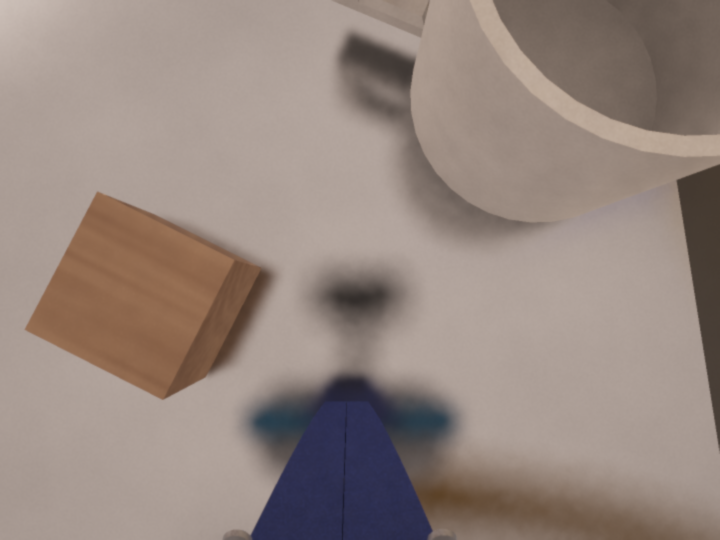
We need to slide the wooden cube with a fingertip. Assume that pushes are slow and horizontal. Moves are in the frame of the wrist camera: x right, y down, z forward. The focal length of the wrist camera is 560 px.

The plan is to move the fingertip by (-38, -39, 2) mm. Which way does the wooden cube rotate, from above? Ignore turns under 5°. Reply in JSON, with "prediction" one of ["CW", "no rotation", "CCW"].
{"prediction": "CCW"}

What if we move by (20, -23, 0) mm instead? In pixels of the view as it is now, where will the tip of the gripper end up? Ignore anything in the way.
(424, 321)

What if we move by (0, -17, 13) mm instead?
(347, 336)

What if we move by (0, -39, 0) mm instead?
(346, 260)
